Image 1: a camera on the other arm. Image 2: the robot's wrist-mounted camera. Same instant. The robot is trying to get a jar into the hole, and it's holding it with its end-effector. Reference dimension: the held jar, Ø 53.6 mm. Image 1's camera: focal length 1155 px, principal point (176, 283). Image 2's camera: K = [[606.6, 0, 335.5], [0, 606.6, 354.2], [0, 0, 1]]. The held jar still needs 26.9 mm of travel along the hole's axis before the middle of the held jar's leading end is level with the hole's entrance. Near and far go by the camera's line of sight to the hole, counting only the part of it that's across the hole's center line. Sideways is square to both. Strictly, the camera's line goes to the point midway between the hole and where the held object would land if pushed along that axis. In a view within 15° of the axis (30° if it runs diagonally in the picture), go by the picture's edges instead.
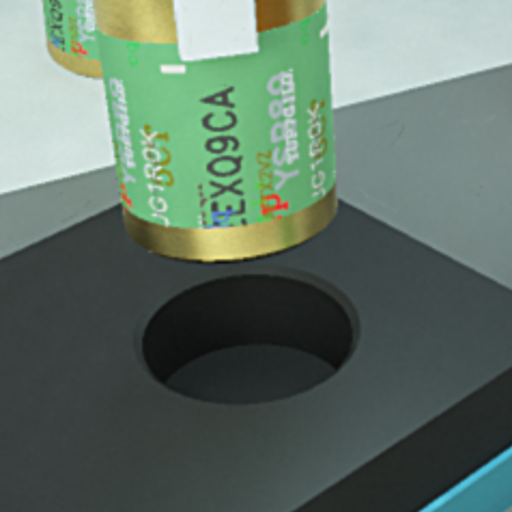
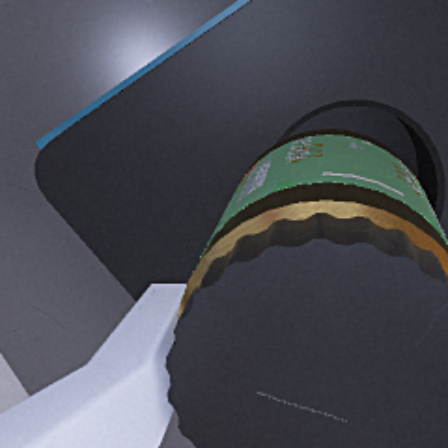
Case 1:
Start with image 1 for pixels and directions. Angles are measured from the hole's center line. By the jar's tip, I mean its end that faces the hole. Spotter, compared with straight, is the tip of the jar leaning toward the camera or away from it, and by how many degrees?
Toward the camera, 7.7°
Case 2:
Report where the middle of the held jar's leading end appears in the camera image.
(231, 218)
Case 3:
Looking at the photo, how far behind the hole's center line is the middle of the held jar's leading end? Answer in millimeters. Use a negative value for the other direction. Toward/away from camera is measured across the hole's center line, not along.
10.8
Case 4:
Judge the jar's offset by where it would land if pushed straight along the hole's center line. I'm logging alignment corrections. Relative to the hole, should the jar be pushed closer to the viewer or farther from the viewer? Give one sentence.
It should be pushed closer to the viewer.
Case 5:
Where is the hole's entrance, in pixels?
(245, 329)
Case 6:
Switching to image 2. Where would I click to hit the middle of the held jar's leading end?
(330, 231)
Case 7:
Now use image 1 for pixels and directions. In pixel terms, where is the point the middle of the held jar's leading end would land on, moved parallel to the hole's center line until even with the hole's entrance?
(238, 304)
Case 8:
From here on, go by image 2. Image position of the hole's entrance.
(353, 200)
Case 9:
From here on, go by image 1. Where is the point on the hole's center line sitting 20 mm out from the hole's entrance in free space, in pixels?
(240, 264)
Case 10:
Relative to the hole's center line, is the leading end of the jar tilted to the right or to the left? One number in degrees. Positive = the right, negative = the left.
0.6
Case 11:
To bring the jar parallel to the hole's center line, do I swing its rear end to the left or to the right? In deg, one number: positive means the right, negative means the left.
0.6
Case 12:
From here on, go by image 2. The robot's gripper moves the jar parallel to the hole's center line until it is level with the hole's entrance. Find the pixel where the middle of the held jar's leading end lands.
(319, 202)
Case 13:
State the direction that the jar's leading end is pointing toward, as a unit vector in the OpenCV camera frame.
[0.00, -0.50, 0.87]
